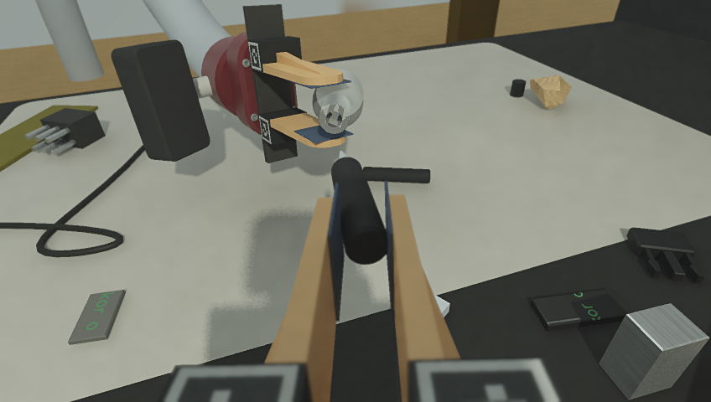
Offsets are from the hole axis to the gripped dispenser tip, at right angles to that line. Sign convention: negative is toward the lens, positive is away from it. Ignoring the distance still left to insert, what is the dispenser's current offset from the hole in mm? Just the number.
1
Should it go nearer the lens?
Yes
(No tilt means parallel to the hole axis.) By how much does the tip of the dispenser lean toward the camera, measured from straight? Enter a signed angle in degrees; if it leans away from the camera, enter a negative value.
-4°
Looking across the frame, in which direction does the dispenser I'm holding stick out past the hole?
To the right.
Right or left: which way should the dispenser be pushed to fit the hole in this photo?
It should be pushed to the left.
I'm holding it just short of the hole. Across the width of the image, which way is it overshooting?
To the right.
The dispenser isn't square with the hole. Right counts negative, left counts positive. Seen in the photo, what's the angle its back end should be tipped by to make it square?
7°
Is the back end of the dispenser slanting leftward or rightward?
It slants rightward.
